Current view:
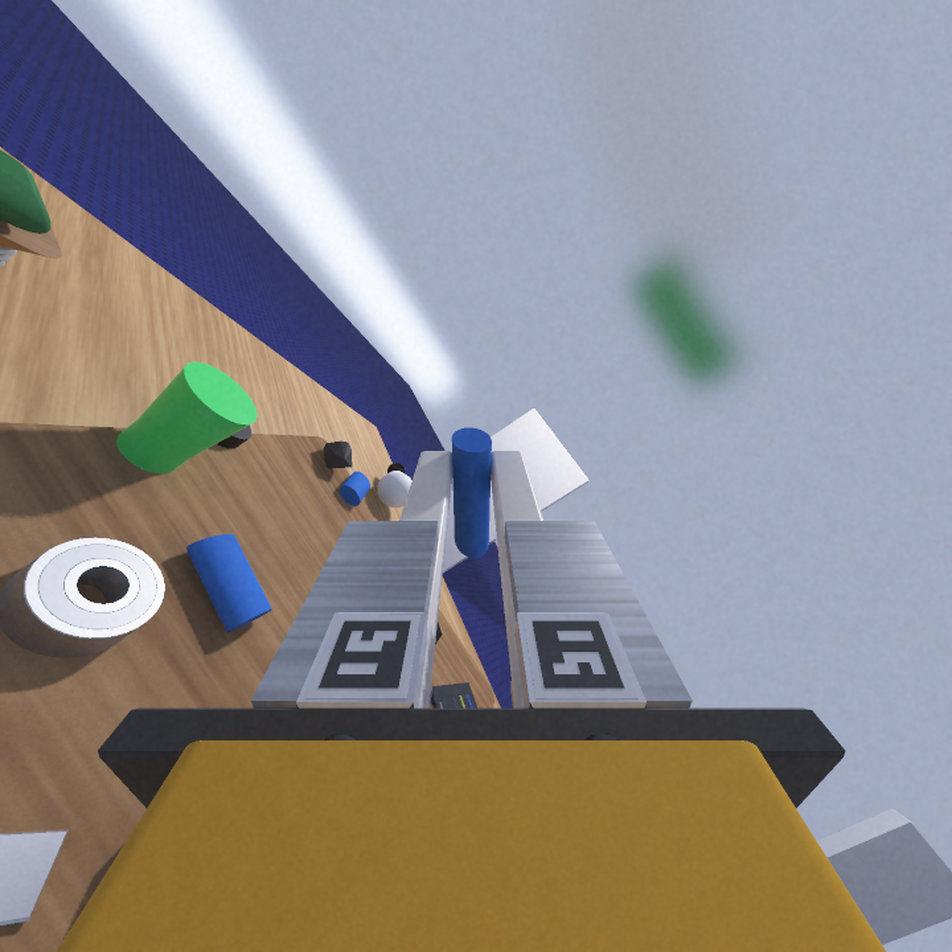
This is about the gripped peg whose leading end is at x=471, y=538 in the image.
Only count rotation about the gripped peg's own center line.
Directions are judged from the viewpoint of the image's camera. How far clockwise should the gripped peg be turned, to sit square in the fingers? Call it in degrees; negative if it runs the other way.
7
